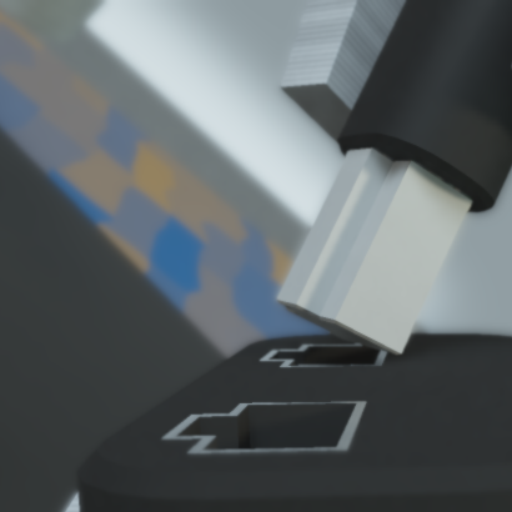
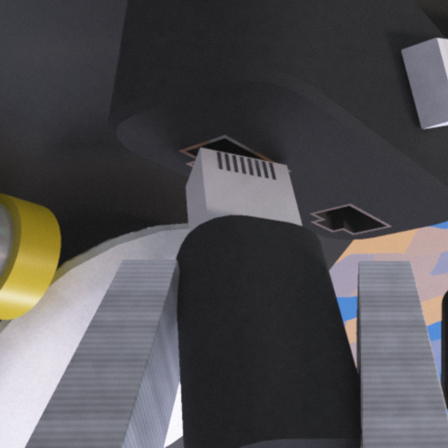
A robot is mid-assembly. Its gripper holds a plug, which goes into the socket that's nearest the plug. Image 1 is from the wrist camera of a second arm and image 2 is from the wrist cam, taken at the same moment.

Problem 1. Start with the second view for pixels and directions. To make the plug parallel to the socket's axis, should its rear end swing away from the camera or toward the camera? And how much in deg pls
28° away
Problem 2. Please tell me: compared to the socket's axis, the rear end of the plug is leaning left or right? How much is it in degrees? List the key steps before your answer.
Leading end at (236, 174)
30 mm back along its center line: (268, 365)
If it were straight, that would be at (219, 414)
The difference has a component of 41.7 px right
At about 9.56 px/mm, that's 41.7 / 9.56 = 4.4 mm
Its rear end leans asin(4.4 / 30) = 8° that way, so its leading end points left
Answer: 8° right
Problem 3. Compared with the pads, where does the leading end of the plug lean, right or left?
left
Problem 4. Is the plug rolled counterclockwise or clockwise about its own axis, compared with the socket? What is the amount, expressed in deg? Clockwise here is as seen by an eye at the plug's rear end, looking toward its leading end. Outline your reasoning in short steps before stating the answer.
Across its leading end, its midline runs from (192, 166) to (277, 182)
Matched to the socket, that would run from (204, 150) to (265, 196)
So it's rolled about 29° counterclockwise
Answer: 29° counterclockwise
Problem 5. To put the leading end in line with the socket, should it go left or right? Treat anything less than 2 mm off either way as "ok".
ok
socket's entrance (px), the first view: (339, 355)
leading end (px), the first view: (339, 332)
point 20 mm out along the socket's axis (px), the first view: (331, 118)
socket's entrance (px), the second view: (237, 161)
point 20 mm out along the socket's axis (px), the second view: (226, 310)
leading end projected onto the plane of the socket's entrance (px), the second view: (237, 160)
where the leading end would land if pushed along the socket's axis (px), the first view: (340, 355)
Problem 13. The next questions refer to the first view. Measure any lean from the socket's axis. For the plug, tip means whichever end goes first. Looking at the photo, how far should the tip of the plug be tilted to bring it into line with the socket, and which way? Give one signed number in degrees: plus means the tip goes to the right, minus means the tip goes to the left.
27°
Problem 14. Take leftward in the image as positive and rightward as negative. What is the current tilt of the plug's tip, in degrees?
27°
